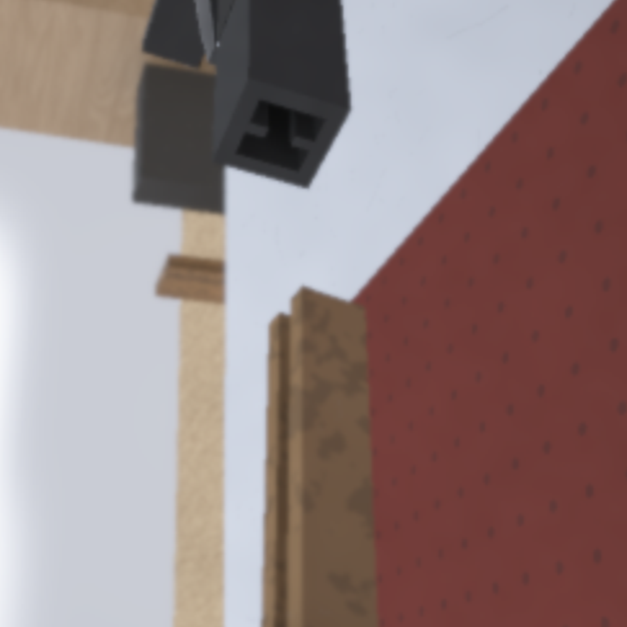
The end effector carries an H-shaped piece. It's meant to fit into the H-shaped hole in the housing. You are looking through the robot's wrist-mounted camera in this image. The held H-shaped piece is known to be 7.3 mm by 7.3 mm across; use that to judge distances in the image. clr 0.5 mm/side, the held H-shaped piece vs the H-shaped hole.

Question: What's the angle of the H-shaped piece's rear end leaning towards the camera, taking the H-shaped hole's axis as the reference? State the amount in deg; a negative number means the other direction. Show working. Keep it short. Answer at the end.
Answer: If it were straight, the H-shaped piece would be seen about 49° from end-on
It's seen about 53° from end-on
Its rear end leans 53 - 49 = 4° further from the camera, so its tip points nearer to the camera
So: -4

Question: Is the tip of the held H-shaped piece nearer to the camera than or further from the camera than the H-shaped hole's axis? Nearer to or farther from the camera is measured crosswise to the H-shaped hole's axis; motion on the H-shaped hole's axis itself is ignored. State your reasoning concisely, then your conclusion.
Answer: Tip at x=316, y=315, H-shaped hole at x=279, y=136
Gap along the axis ≈ 27.1 mm
Pushed straight in, it lands at x=308, y=144
Its miss has a component of 9.5 px further from the camera
Scale that way ≈ 6.74 px/mm
Offset = 9.5 / 6.74 = 1.4 mm
So: further

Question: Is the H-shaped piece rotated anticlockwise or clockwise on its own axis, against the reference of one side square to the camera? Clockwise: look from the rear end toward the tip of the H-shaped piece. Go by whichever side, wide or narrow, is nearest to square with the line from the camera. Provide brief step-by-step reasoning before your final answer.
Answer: Across its tip, its midline runs from x=284, y=305 to x=346, y=325
Square to the camera, that would run from x=280, y=316 to x=351, y=314
So it's rolled about 30° clockwise
So: clockwise

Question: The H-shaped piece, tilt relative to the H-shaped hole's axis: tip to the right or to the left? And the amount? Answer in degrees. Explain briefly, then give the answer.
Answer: Tip at x=316, y=315
30 mm back along its center line: x=317, y=586
If it were straight, that would be at x=328, y=577
The difference has a component of 10.4 px to the left
At about 11.51 px/mm, that's 10.4 / 11.51 = 0.9 mm
Its rear end leans asin(0.9 / 30) = 2° that way, so its tip points to the right
So: right, 2°
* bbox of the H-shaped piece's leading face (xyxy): [272, 285, 360, 343]
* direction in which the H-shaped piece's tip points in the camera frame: [0.05, -0.85, 0.52]
